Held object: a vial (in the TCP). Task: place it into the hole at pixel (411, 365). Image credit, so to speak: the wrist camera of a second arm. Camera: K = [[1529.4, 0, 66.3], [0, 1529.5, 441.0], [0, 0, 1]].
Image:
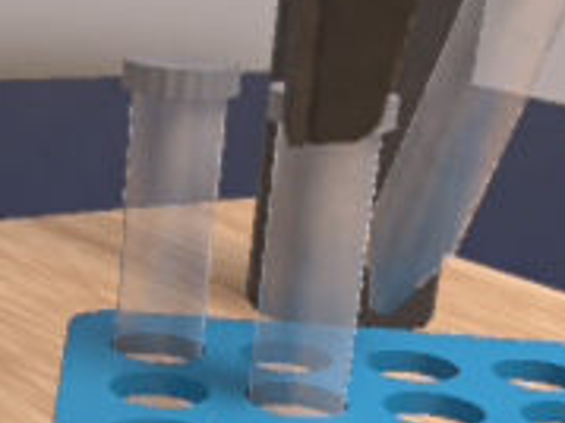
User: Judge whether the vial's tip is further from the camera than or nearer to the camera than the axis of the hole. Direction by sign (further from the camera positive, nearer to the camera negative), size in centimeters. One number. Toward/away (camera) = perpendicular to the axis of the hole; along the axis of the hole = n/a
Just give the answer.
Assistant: 0.6
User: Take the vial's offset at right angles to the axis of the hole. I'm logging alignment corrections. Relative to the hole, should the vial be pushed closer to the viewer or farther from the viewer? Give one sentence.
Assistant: It should be pushed closer to the viewer.
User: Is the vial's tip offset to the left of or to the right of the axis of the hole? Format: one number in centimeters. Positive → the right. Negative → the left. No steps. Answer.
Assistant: -0.8
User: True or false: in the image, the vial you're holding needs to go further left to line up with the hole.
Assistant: False
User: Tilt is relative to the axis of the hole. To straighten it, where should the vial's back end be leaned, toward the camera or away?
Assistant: It should be leaned away from the camera.
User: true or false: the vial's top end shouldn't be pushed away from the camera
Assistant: false
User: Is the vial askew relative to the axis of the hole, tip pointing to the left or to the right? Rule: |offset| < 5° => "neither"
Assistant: left
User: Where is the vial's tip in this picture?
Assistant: (379, 308)
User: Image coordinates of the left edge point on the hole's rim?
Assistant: (363, 359)
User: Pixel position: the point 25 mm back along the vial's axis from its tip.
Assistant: (428, 198)
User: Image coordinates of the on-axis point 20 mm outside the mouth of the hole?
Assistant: (426, 269)
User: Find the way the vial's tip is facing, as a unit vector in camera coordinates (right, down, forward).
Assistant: [-0.29, 0.82, 0.50]
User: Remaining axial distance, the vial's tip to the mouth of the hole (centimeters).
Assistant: 0.9 cm
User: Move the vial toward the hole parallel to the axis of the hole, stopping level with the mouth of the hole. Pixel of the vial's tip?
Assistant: (372, 351)
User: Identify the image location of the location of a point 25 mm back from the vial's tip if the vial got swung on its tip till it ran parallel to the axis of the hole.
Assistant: (396, 187)
